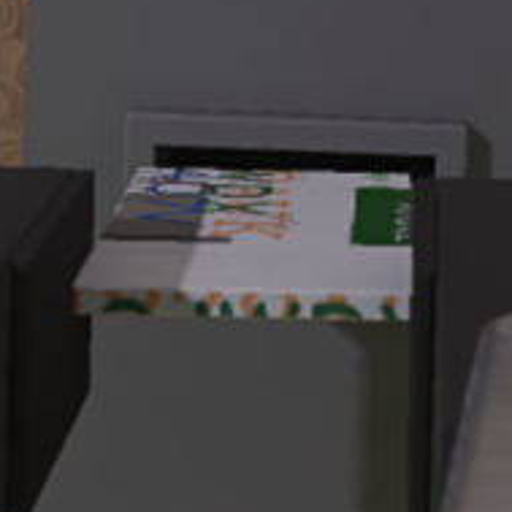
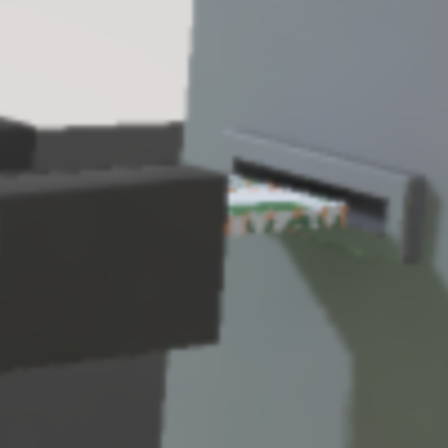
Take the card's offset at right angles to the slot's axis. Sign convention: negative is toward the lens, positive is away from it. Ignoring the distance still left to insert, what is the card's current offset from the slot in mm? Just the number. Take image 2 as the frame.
1.7
